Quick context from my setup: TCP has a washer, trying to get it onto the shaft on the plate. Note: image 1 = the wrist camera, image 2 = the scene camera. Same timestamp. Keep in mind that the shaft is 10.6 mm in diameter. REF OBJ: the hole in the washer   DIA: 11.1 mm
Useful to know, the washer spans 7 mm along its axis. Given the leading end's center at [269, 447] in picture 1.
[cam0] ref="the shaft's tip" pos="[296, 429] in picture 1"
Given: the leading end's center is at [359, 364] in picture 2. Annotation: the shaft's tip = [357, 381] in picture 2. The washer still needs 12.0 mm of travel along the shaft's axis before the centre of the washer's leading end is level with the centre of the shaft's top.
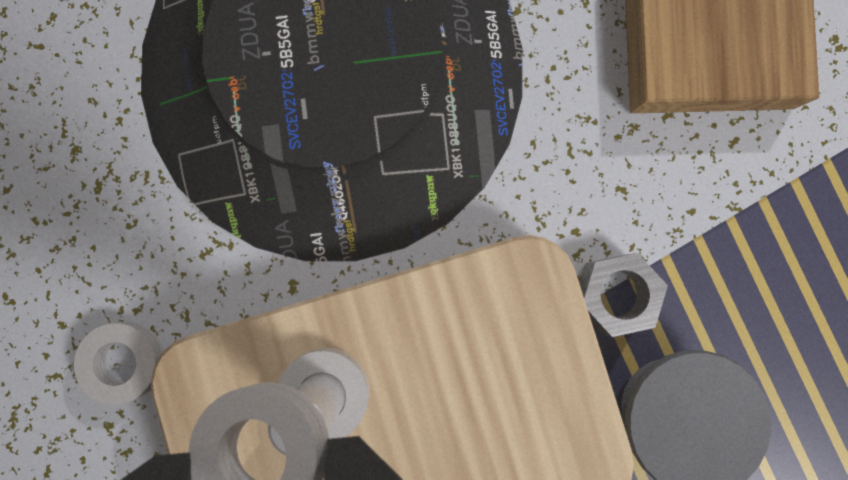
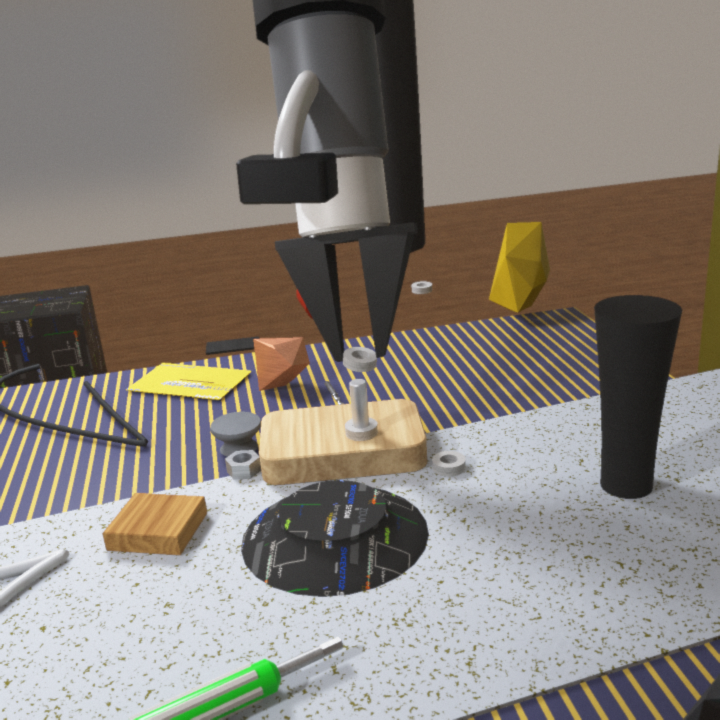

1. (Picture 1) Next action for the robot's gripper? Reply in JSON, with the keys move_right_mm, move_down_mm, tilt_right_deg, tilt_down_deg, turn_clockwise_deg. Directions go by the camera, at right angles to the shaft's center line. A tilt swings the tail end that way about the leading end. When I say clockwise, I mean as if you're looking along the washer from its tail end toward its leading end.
{"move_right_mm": 2.0, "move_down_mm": -0.1, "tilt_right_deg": 11, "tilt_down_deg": 3, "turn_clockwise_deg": 0}
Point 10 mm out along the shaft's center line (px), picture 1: [284, 443]
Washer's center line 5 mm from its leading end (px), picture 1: [255, 454]
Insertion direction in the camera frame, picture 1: [-0.01, 0.05, 1.00]
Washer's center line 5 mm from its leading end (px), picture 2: [360, 357]
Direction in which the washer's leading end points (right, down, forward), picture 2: [-0.10, 0.88, 0.47]
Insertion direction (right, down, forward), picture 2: [0.07, 0.92, 0.39]
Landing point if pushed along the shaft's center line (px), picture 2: [360, 381]
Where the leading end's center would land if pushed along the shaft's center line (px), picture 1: [284, 429]
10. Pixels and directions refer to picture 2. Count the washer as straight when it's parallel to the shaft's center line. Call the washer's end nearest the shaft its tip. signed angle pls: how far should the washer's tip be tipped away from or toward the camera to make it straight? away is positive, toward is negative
-5°
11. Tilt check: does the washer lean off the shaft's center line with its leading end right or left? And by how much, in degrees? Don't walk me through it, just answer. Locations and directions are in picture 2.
Left, 9 degrees
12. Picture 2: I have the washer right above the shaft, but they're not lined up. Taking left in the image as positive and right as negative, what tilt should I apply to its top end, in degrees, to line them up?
9°
